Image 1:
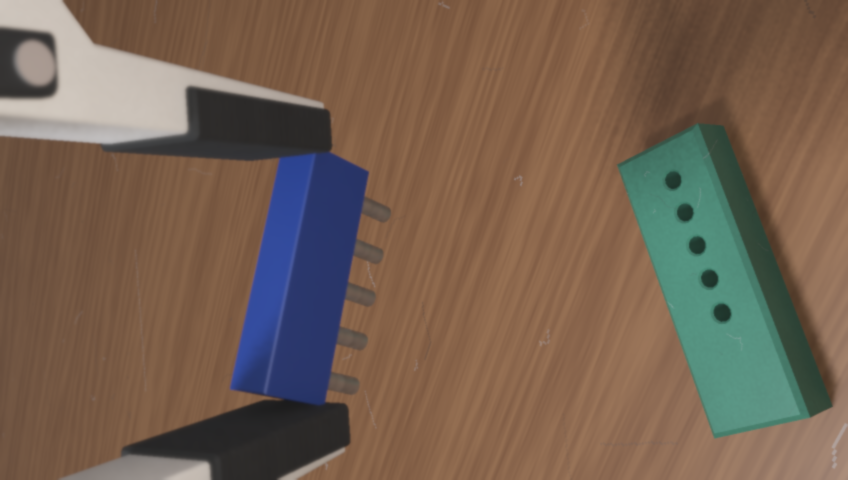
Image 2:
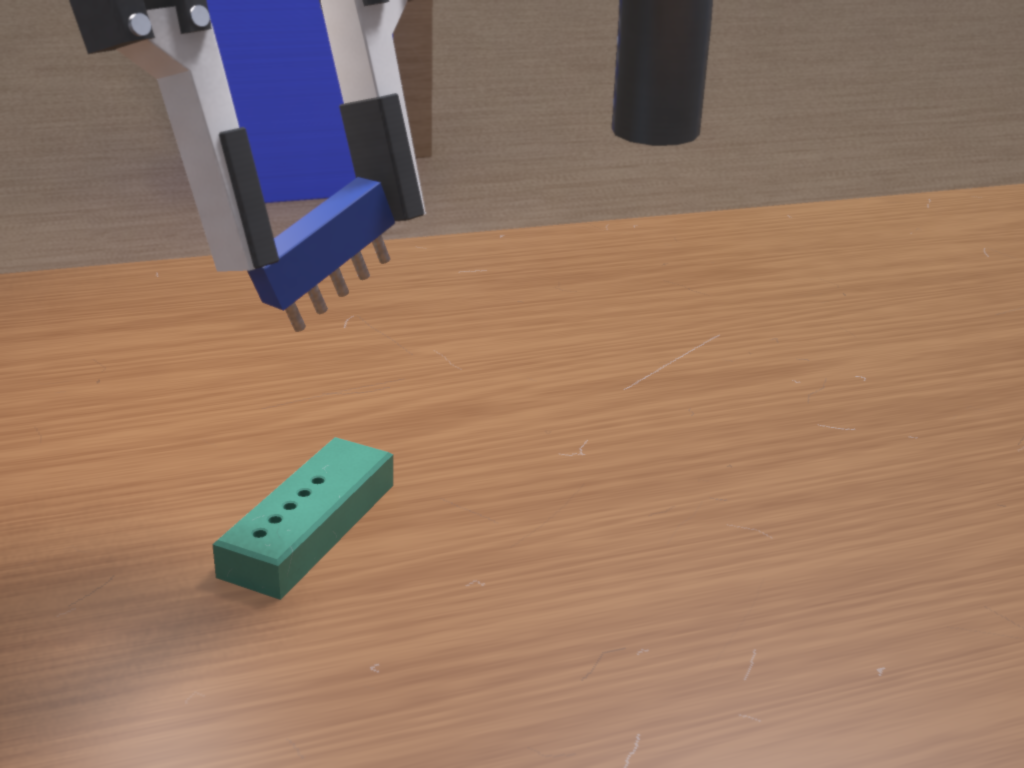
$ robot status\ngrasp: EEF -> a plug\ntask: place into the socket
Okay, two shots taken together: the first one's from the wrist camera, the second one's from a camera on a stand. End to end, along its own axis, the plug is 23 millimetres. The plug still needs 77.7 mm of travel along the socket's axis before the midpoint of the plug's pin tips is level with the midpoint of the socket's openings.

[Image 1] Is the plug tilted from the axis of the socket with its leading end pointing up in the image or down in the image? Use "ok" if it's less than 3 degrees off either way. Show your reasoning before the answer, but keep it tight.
Leading end at (369, 298)
20 mm back along its center line: (287, 270)
If it were straight, that would be at (278, 310)
The difference has a component of 37.9 px up in the image
At about 6.05 px/mm, that's 37.9 / 6.05 = 6.3 mm
Its rear end leans asin(6.3 / 20) = 18° that way, so its leading end points down in the image
Final answer: down
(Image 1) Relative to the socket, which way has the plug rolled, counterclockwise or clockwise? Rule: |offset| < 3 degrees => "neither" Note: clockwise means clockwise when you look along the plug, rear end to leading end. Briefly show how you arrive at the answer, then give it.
Across its leading end, its midline runs from (351, 394) to (386, 207)
Matched to the socket, that would run from (375, 392) to (363, 212)
So it's rolled about 19° clockwise
Final answer: clockwise
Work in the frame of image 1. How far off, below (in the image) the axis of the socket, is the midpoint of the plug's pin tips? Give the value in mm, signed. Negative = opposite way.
+2.7
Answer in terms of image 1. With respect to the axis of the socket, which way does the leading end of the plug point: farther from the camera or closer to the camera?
farther
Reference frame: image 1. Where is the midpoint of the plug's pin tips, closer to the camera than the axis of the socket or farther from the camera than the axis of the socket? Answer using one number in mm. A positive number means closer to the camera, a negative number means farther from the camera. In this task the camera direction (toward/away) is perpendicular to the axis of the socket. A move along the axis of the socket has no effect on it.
-23.6
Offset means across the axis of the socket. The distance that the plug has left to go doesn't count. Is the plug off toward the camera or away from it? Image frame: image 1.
away
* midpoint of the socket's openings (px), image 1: (696, 245)
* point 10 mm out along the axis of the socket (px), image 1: (673, 247)
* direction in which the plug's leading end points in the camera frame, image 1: [0.63, 0.28, 0.73]
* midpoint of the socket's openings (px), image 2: (289, 505)
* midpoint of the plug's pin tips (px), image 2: (343, 293)
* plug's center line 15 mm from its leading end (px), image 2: (324, 247)
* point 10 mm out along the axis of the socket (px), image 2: (288, 478)
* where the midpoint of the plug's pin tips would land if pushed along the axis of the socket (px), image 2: (351, 530)
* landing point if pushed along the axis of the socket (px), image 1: (609, 267)
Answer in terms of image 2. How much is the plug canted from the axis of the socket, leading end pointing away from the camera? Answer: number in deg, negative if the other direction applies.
+8
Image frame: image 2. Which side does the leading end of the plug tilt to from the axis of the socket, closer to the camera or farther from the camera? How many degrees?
8 degrees farther
